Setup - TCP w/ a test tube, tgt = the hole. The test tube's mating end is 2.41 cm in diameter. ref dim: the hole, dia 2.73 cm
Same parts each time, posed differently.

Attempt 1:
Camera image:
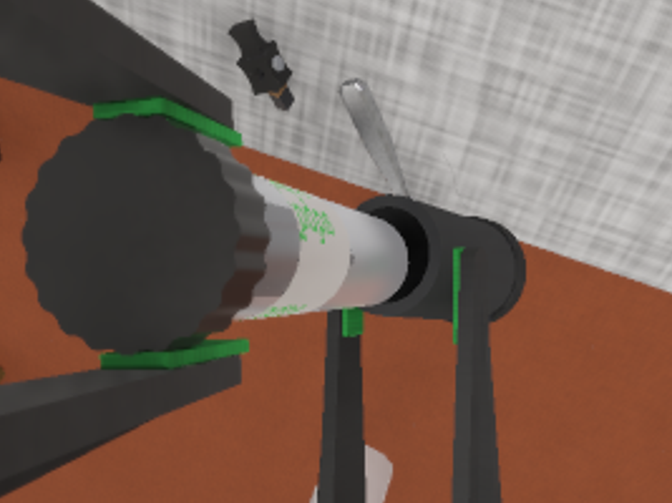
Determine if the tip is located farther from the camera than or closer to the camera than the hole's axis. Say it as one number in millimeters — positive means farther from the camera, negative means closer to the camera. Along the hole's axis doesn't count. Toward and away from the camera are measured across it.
0

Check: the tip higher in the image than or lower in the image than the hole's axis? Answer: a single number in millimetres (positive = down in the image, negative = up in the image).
+3

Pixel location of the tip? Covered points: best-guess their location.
(365, 261)

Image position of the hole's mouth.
(385, 254)

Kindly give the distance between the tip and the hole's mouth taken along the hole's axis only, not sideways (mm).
10

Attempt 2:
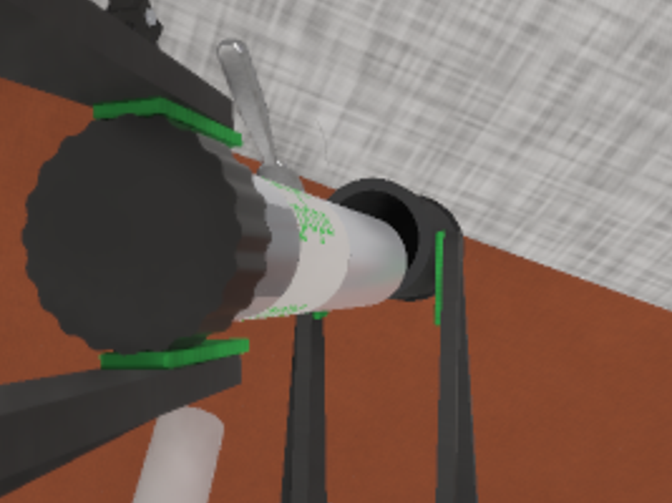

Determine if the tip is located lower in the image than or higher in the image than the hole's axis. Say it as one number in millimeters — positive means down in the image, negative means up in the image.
+7

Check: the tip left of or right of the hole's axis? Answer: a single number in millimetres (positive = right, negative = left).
0

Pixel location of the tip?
(363, 261)

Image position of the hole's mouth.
(370, 239)

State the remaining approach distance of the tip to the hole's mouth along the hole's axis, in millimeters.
Can't tell exactly when looking along the axis: probably 0 to 20 mm. A side view would settle it.

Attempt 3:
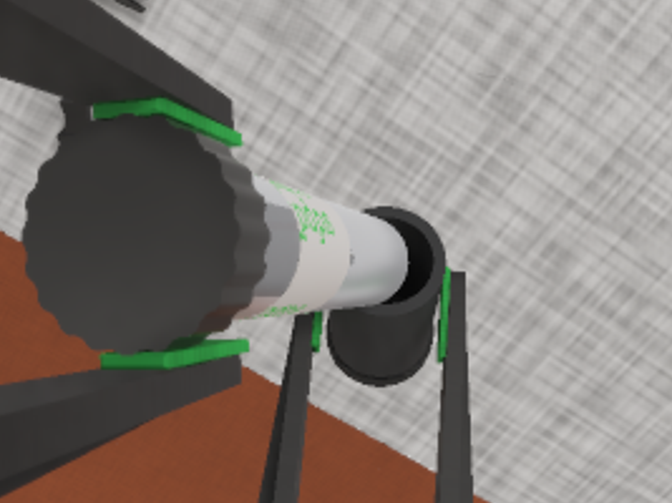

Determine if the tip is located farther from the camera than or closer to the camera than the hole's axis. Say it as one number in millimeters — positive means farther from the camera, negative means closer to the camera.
-5

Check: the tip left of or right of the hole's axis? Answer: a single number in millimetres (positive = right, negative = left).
-6

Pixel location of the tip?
(365, 261)

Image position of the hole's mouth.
(385, 259)

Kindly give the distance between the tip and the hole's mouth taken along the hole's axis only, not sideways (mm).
10

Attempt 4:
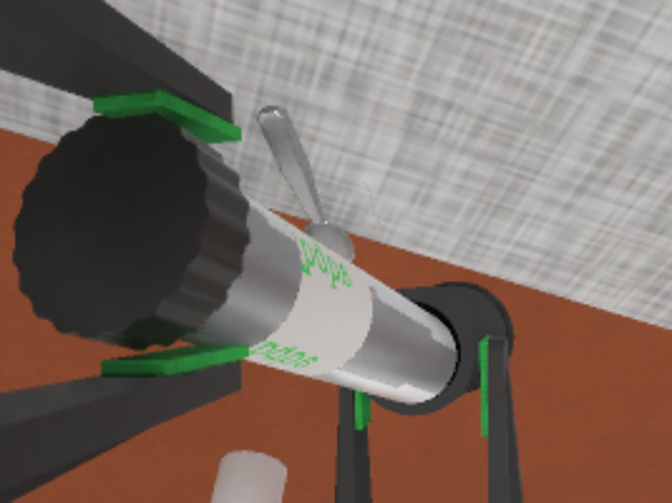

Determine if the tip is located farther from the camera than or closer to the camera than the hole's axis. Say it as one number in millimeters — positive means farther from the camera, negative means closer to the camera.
-1

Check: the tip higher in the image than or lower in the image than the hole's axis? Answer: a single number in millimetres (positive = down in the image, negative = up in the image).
+2

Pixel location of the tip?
(412, 357)

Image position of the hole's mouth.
(410, 351)

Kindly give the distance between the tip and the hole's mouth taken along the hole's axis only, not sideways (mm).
5

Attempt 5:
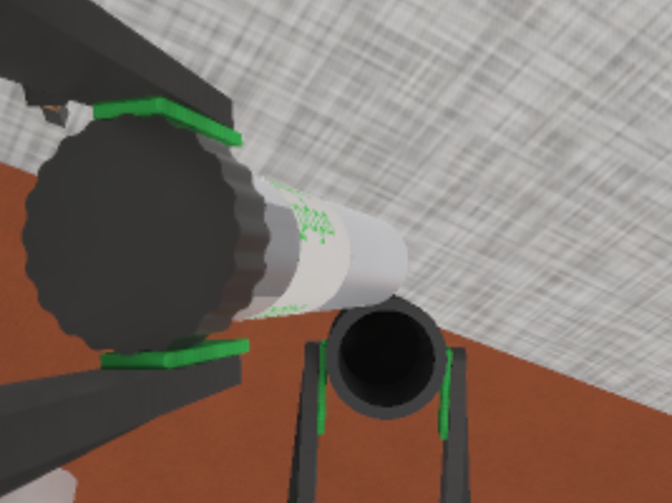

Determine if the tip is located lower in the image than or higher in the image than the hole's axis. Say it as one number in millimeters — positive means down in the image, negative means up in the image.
-27

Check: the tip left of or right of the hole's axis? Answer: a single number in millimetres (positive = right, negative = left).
-6

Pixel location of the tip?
(365, 261)

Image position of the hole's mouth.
(386, 358)

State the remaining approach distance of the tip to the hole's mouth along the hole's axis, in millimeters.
Can't tell exactly when looking along the axis: probably 0 to 23 mm. A side view would settle it.

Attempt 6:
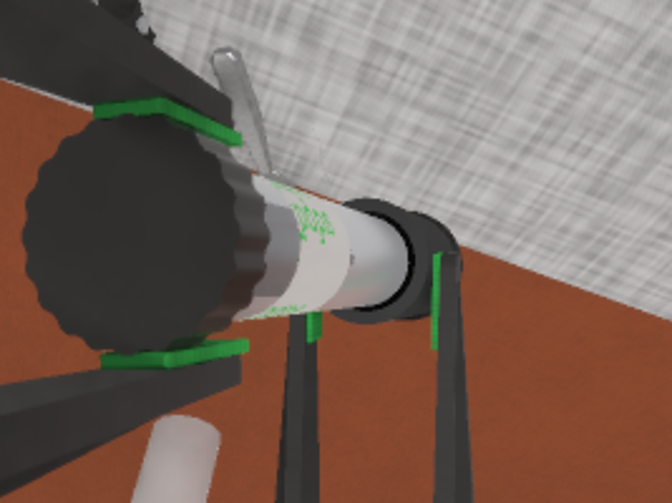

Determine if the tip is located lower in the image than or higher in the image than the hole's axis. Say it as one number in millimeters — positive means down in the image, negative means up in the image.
0

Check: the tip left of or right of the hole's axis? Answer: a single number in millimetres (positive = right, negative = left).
0

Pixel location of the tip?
(365, 261)

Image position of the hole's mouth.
(365, 261)

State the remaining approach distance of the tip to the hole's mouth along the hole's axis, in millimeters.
Can't tell exactly when looking along the axis: probably 0 to 12 mm. A side view would settle it.

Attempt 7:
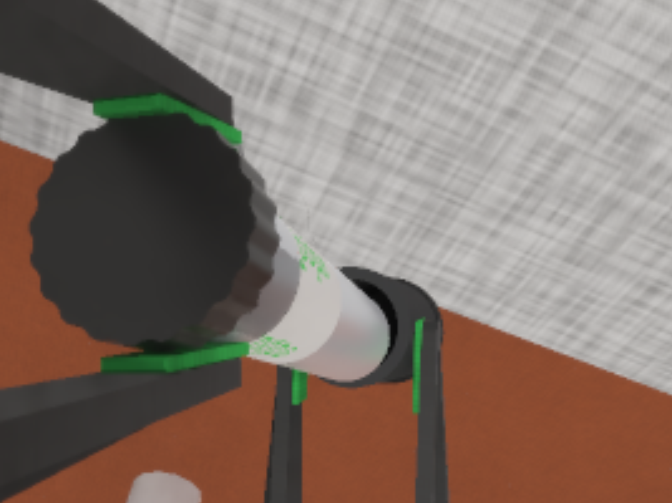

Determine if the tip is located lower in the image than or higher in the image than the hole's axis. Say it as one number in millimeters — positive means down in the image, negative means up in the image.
+3

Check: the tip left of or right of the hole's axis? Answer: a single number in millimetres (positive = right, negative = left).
+1

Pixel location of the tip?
(345, 336)

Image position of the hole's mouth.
(350, 327)

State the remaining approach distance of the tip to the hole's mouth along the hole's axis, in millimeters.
Can't tell exactly when looking along the axis: probably 0 to 23 mm. A side view would settle it.

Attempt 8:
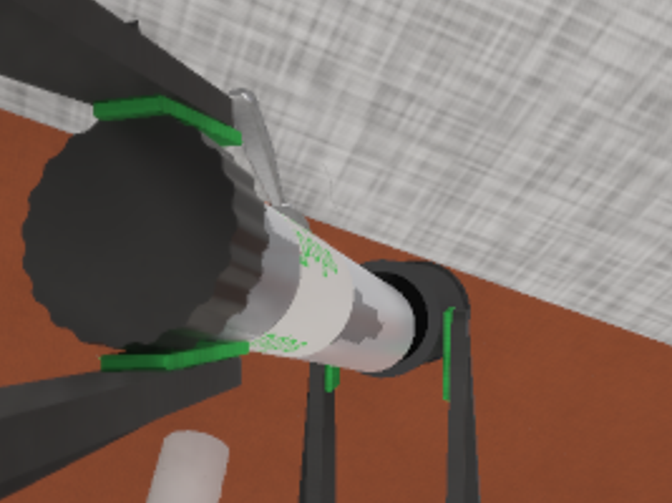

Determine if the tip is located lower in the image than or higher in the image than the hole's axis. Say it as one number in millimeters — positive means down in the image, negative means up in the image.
+1

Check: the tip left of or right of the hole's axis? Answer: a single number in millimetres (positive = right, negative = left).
+1

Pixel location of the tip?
(371, 327)

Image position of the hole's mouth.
(381, 318)

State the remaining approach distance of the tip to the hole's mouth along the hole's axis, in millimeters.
Can't tell exactly when looking along the axis: probably 6 to 31 mm. A side view would settle it.
